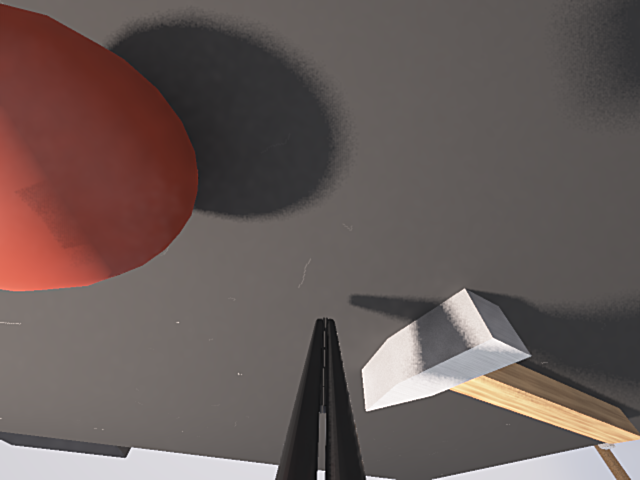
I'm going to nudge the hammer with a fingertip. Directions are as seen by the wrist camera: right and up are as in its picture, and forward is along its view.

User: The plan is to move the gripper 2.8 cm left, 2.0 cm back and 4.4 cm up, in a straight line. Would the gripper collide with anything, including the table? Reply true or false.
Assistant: false

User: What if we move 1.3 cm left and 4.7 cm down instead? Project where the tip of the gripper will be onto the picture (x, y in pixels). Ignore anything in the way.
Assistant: [299, 417]

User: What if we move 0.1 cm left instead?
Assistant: [323, 322]

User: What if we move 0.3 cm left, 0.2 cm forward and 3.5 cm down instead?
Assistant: [319, 390]

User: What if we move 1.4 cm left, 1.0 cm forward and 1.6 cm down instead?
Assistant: [299, 345]

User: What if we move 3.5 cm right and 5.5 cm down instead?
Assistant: [396, 433]
